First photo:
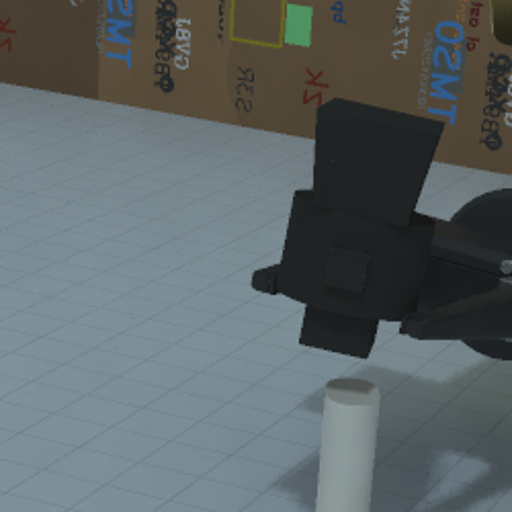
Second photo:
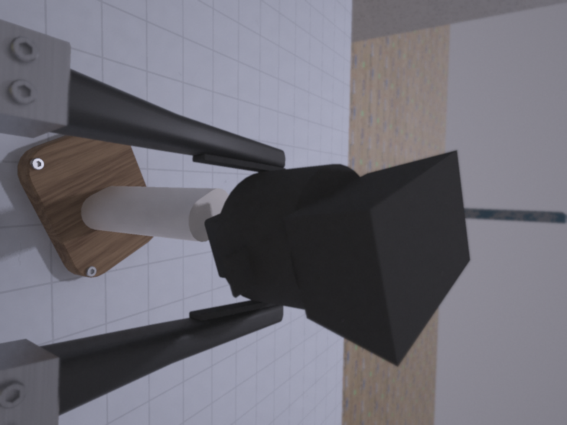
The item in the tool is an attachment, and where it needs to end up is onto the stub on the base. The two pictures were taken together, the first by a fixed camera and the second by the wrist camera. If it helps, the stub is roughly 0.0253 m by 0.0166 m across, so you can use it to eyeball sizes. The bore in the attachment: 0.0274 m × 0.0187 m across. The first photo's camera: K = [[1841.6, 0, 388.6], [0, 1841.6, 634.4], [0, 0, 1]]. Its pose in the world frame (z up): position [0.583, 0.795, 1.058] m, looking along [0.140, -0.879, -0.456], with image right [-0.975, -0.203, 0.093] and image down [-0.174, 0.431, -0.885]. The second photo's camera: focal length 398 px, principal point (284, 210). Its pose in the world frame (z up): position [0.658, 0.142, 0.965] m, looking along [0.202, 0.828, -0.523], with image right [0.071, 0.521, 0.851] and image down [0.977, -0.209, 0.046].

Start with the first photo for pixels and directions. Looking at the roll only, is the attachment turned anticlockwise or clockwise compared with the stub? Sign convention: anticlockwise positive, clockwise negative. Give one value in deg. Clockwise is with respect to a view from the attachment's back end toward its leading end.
-9
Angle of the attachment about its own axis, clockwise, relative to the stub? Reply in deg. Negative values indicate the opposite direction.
9
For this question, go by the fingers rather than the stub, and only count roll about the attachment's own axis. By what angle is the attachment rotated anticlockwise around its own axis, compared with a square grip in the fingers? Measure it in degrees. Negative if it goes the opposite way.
21
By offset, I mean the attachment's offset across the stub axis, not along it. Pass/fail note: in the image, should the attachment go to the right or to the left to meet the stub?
To the right
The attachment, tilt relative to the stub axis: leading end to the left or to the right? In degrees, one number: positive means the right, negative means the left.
-7
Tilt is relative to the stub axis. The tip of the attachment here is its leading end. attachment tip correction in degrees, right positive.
7
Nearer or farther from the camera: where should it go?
nearer
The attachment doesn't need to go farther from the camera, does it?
No, it doesn't.
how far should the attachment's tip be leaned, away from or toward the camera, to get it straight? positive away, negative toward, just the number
+7°
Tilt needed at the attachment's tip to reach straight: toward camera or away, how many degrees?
Away, 7°
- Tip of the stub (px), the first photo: (352, 391)
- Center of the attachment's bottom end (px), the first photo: (337, 343)
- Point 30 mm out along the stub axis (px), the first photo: (361, 299)
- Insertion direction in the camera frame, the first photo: [-0.09, 0.89, 0.46]
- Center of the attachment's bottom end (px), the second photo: (241, 234)
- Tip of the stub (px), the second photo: (211, 214)
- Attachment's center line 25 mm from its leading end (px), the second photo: (294, 236)
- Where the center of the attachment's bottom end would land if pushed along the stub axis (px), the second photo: (211, 231)
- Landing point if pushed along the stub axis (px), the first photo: (333, 387)
